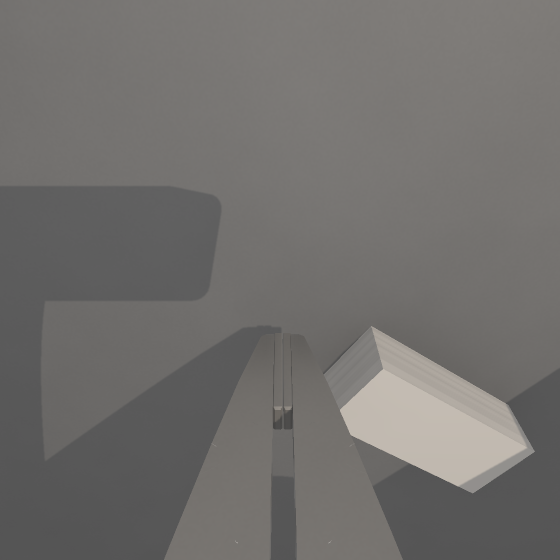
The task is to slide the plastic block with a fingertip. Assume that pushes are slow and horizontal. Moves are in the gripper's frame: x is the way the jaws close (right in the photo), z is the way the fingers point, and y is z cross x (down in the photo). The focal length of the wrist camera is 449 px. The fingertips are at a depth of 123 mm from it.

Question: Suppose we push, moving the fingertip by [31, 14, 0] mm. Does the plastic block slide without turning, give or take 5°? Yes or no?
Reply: No
